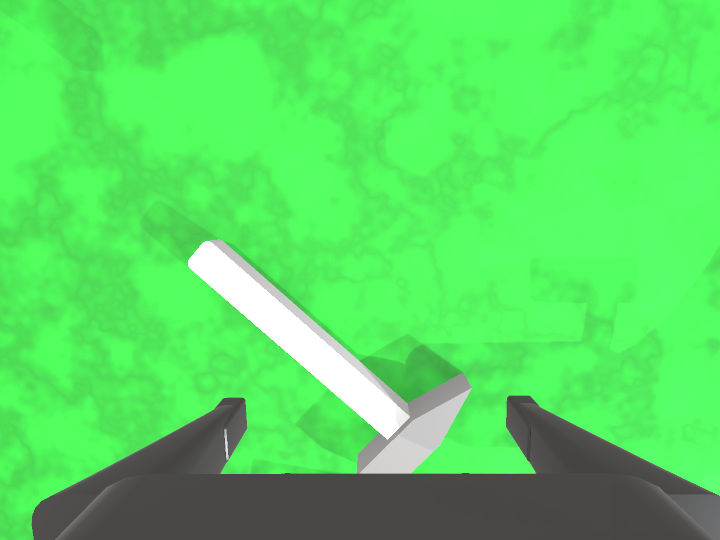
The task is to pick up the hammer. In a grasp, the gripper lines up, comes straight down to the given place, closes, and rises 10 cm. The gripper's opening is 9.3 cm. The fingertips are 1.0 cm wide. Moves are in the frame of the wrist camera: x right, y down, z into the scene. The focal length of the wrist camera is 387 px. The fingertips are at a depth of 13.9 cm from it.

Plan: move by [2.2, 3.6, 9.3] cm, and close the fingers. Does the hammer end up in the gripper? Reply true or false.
true
